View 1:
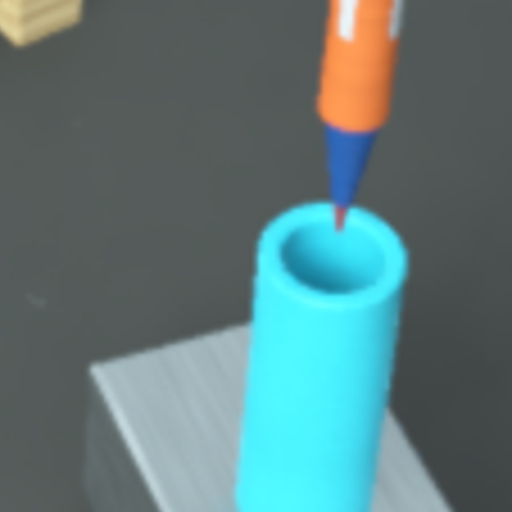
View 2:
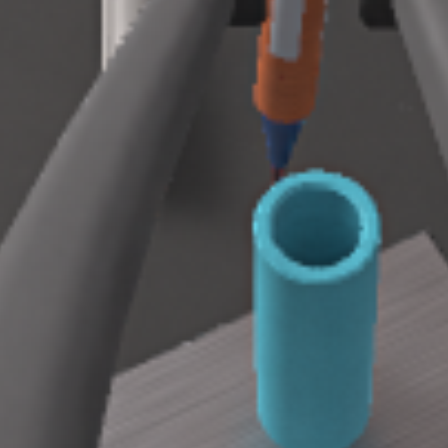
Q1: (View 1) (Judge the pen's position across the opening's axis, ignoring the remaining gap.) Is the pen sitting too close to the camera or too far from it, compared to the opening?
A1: Too close
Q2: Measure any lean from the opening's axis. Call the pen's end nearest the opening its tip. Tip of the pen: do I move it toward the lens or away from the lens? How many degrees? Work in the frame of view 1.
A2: Away from the lens, 4°
